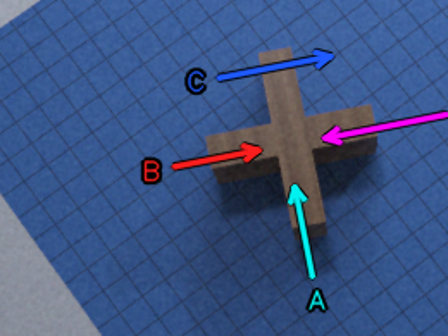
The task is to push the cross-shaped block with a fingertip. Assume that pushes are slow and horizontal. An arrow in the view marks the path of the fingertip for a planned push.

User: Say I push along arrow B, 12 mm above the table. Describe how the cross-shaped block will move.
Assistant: It slides along with almost no turn.

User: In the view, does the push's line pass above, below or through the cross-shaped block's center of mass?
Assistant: Through it

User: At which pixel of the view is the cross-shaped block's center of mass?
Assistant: (293, 144)
